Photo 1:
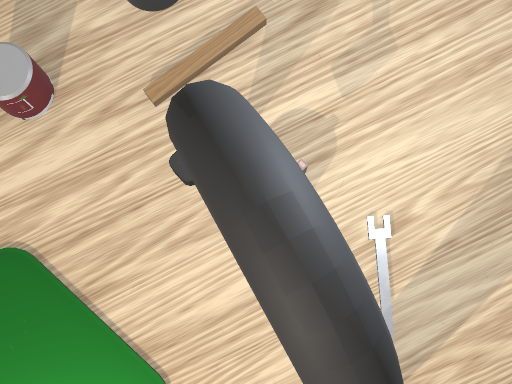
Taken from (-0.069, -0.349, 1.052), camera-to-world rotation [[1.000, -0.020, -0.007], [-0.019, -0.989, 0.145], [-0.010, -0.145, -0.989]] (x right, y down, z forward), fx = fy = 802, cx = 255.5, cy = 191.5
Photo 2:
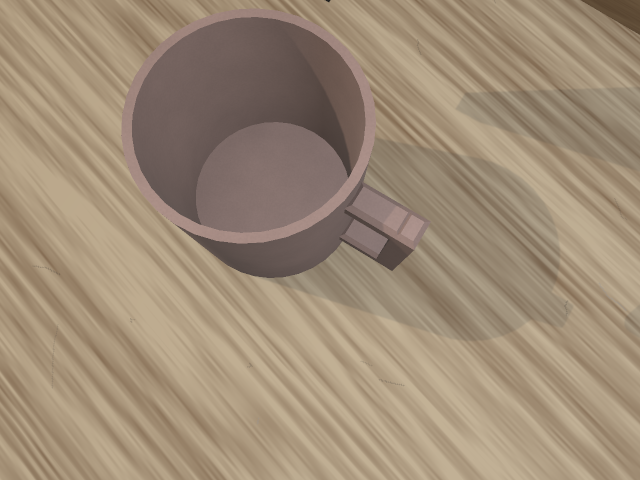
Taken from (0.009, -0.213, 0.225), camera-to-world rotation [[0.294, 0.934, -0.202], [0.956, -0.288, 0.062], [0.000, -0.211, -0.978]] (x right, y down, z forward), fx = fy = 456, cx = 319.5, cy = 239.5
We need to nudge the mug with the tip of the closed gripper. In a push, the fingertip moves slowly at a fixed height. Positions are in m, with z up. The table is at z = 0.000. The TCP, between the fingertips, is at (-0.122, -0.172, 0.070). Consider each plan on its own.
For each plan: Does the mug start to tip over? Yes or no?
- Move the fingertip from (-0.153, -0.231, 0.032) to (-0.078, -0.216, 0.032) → No
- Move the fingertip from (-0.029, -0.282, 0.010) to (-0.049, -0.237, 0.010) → No
